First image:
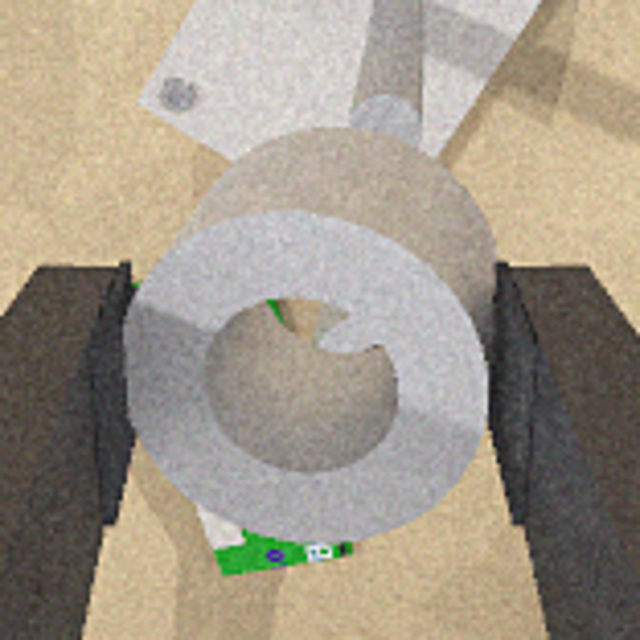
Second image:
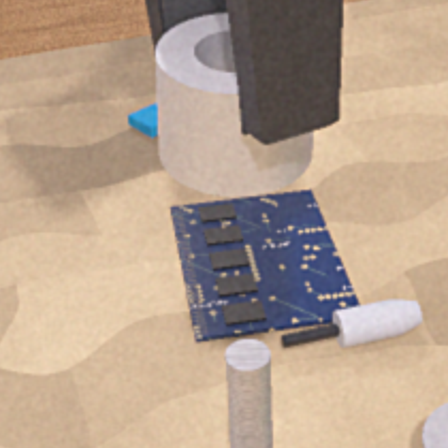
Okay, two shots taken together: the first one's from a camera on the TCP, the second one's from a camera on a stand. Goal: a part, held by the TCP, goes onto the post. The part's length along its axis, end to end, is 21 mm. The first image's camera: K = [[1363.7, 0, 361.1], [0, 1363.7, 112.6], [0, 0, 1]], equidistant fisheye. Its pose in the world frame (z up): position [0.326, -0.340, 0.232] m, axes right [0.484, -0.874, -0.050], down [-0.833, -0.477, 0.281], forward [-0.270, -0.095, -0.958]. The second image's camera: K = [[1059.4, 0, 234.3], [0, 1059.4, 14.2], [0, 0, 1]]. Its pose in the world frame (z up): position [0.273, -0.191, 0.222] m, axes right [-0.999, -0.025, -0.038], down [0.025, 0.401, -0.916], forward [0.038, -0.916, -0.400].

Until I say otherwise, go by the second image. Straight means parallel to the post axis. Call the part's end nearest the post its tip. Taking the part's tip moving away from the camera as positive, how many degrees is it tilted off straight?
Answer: 4.5°

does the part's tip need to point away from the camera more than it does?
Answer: no

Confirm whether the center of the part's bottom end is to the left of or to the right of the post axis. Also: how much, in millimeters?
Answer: left, 0.6 mm

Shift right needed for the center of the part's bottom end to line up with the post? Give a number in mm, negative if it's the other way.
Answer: 0.6

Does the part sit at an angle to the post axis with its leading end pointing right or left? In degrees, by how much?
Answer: left, 2.3°

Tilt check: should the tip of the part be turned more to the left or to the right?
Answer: right

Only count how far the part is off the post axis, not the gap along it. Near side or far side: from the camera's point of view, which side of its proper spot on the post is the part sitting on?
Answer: Near side

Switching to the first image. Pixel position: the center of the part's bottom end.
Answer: [342, 277]

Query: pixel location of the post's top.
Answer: [384, 131]

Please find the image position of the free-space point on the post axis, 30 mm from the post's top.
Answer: [375, 218]

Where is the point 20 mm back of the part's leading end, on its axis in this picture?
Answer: [301, 383]

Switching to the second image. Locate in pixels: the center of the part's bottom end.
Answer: [235, 150]

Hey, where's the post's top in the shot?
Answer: [247, 354]

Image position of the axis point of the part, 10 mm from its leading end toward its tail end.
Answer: [236, 103]

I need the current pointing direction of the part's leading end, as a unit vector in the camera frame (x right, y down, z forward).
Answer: [0.00, 0.88, 0.47]

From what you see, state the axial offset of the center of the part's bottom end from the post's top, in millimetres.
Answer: 49.0 mm

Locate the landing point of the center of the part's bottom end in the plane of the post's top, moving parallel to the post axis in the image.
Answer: [245, 363]

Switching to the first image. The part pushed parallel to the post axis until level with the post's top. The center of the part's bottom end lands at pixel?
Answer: [367, 117]

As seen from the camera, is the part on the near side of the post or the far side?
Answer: near

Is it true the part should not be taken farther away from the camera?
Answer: No

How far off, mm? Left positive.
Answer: 2.3 mm

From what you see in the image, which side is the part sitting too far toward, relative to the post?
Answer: The left
